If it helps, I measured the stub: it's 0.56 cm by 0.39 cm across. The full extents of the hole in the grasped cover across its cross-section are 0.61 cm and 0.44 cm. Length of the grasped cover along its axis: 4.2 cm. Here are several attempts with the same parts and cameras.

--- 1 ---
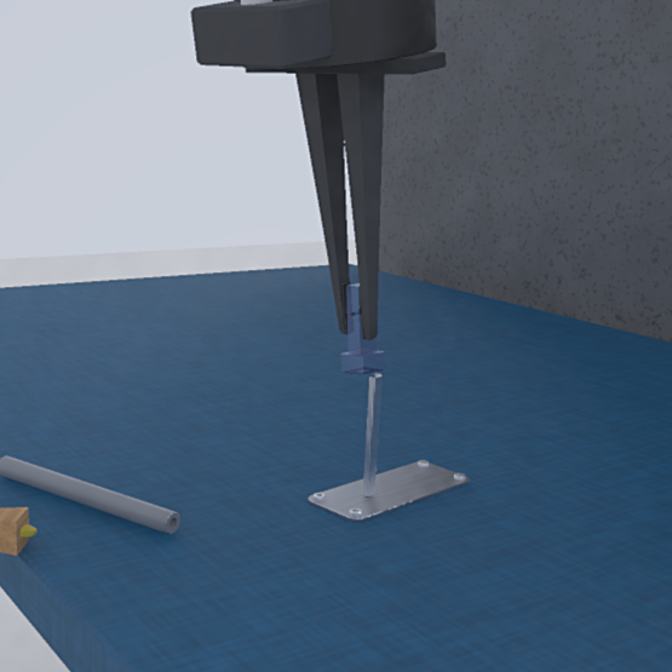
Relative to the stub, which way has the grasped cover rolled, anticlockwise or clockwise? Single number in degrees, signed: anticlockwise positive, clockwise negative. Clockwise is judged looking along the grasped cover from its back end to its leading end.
0
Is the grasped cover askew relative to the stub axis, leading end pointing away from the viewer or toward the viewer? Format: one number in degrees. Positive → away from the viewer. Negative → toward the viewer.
-4
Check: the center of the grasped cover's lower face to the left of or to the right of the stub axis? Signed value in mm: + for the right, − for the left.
-6
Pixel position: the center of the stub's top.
(376, 374)

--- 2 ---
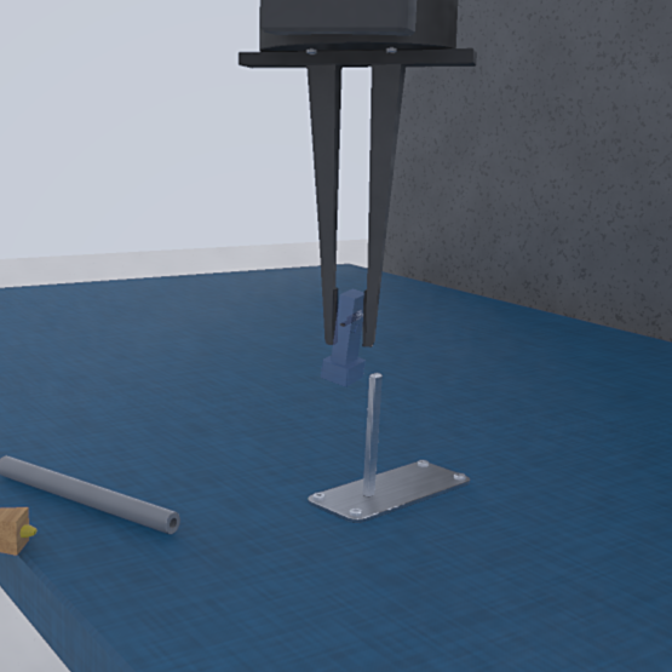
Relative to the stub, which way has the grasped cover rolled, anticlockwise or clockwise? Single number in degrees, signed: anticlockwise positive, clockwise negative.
+14
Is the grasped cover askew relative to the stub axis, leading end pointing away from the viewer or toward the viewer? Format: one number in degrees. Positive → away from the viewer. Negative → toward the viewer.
+9
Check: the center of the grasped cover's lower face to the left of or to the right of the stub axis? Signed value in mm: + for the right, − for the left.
-16
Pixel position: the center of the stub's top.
(376, 374)

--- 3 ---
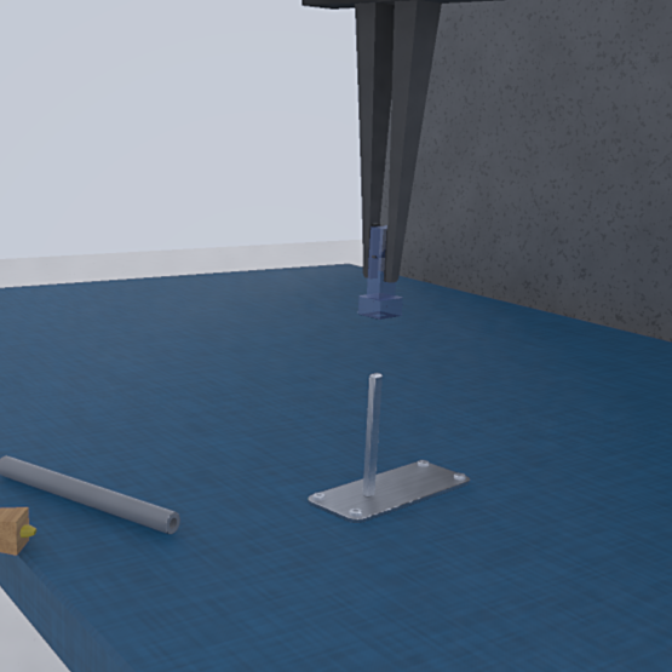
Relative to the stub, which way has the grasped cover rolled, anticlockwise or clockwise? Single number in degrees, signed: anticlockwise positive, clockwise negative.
0
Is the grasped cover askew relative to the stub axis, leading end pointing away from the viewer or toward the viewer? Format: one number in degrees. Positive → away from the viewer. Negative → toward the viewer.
0
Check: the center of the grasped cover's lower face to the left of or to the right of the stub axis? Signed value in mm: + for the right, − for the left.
0
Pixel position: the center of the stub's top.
(376, 374)

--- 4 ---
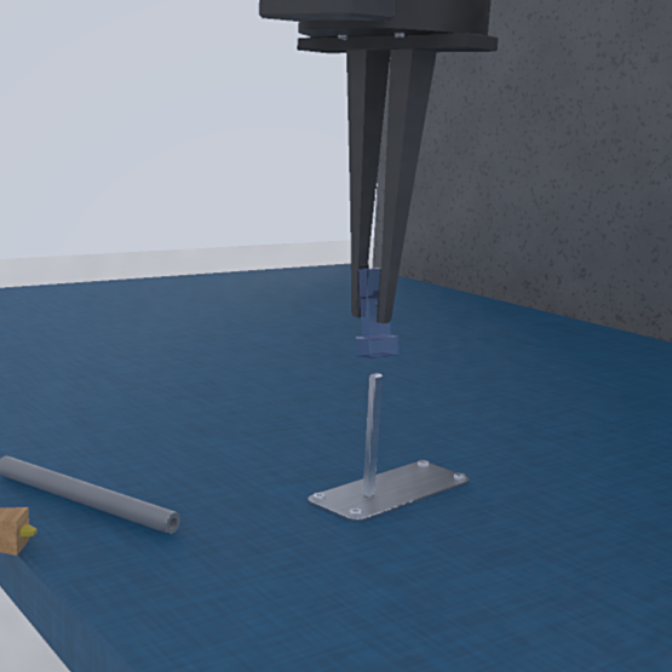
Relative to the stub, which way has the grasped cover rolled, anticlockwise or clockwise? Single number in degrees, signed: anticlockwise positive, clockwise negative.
-17
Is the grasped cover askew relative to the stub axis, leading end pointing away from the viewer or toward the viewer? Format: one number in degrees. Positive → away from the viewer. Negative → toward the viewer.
-6
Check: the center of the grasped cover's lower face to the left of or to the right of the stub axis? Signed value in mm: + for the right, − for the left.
0
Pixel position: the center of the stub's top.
(376, 374)

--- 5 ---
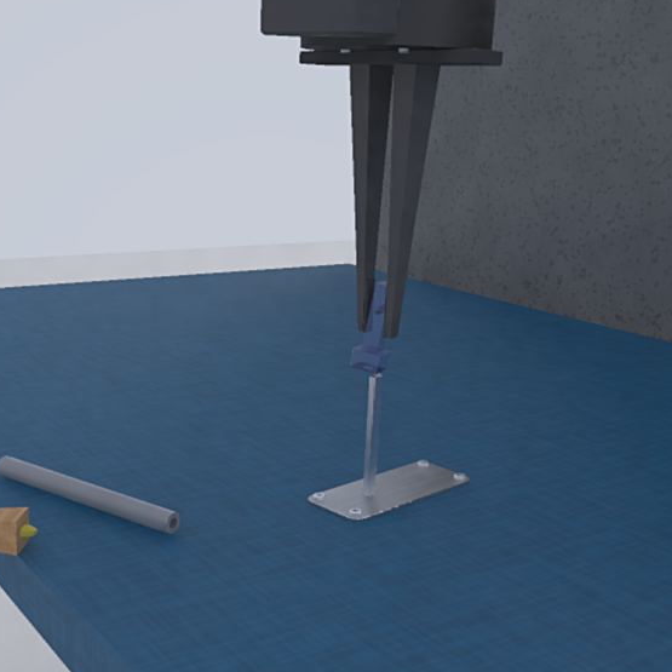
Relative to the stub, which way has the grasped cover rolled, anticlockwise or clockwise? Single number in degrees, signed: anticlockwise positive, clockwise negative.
+23
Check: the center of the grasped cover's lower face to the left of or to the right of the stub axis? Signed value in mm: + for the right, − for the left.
-4
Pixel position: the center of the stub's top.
(376, 374)

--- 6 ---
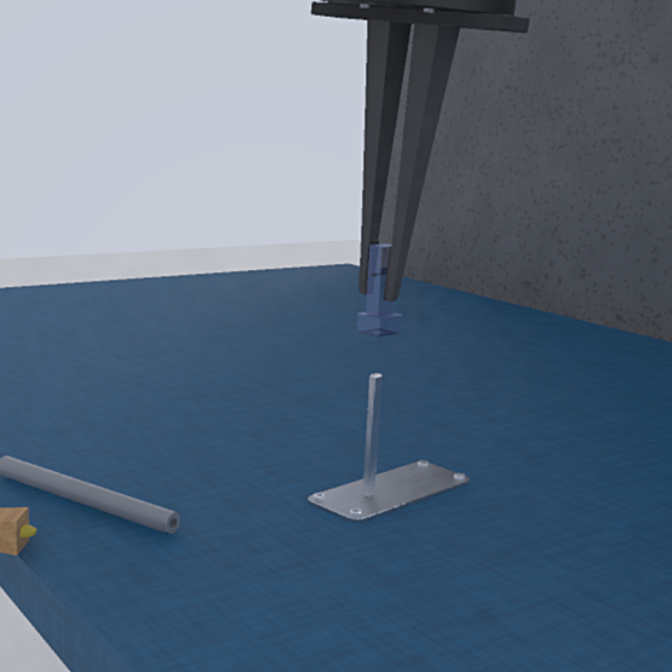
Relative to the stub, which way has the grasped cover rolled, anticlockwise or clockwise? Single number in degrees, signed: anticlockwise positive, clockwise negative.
0
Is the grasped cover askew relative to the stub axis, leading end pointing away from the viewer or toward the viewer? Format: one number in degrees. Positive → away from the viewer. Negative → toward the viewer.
0
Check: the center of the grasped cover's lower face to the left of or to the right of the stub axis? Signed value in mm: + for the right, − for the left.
0
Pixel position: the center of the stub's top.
(376, 374)

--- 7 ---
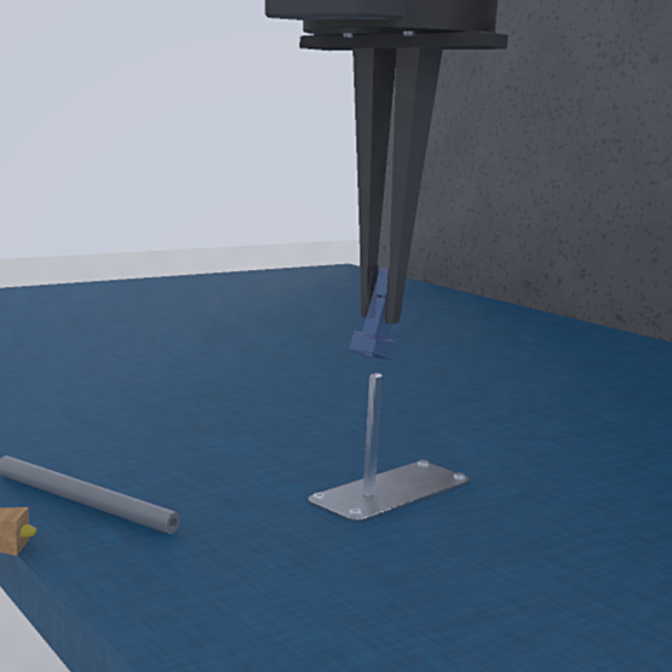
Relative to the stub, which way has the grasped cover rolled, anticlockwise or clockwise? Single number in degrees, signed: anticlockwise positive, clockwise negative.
+2
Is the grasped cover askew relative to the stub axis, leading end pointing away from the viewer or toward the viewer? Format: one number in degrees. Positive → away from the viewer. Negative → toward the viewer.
-6
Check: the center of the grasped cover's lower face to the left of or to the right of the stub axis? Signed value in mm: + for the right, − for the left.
-3
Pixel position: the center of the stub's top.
(376, 374)

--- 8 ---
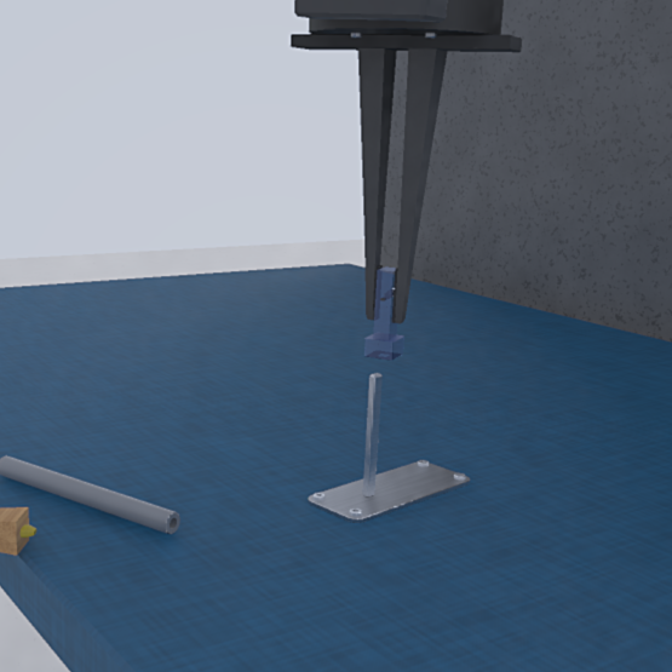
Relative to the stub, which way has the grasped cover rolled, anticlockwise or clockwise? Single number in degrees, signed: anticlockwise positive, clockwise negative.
+22
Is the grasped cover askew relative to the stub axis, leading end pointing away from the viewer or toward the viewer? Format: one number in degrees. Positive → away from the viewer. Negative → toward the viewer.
0
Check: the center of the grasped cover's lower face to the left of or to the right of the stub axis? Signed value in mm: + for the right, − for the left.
+3
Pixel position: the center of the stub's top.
(376, 374)
